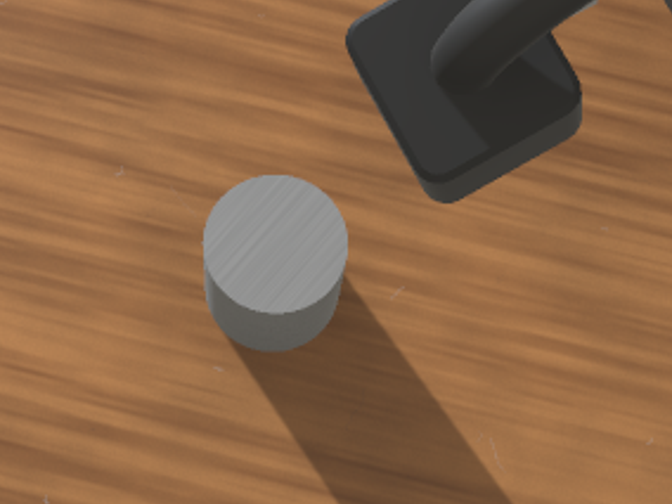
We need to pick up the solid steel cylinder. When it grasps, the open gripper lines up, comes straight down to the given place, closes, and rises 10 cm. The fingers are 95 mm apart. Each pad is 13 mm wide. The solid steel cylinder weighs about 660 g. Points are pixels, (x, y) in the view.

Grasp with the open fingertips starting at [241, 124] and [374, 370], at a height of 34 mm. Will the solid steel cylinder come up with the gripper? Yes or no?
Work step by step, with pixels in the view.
Way in: clear.
The fingers overlap it by 16 mm from their tips.
Width at the pads: 45 mm
Once gripped, the pads press on it about 15° from head-on.
Weight: about 660 g
Center of mass: [273, 265], 12 mm horizontally from the middle of where it's gripped
The pads can hold that.
Answer: Yes
